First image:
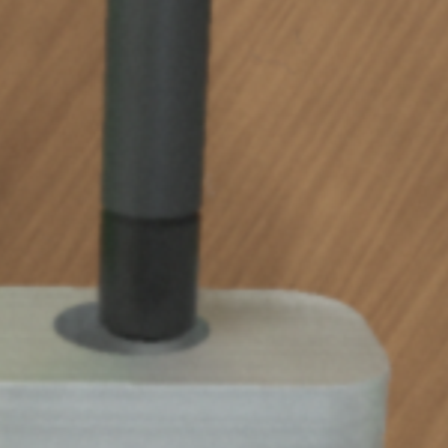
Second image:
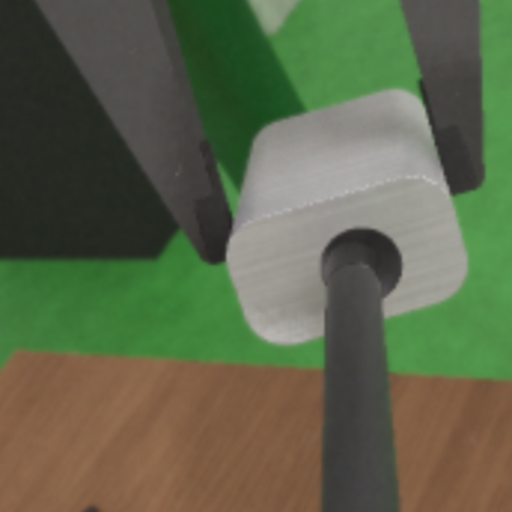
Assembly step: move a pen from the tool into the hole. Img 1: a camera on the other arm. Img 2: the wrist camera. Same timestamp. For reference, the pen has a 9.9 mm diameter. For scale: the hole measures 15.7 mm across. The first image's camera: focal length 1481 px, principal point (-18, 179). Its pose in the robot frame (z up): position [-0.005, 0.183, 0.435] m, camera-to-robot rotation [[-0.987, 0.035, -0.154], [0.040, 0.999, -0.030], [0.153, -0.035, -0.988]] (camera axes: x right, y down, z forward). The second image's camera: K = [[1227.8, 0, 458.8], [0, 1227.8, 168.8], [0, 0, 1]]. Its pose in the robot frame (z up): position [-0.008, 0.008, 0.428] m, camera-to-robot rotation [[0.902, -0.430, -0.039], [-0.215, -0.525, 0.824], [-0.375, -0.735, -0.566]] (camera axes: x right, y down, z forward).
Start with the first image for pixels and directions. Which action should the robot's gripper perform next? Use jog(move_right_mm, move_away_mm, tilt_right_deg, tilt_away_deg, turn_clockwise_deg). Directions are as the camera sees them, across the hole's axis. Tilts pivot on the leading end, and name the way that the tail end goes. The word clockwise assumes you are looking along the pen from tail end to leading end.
jog(-1.5, 0.8, 0, 0, 0)
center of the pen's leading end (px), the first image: (146, 328)
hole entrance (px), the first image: (131, 326)
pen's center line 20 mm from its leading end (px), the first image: (153, 132)
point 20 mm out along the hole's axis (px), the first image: (137, 131)
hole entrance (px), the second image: (361, 266)
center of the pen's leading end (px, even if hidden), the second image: (352, 264)
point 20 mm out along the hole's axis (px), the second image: (363, 308)
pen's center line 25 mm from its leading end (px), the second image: (354, 317)
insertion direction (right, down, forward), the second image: [-0.09, -0.28, 0.95]
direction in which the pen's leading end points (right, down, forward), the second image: [-0.09, -0.28, 0.95]
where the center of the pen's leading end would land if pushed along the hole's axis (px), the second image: (352, 264)
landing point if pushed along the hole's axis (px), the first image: (146, 329)
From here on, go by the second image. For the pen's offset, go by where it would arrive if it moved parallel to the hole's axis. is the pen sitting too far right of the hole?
no
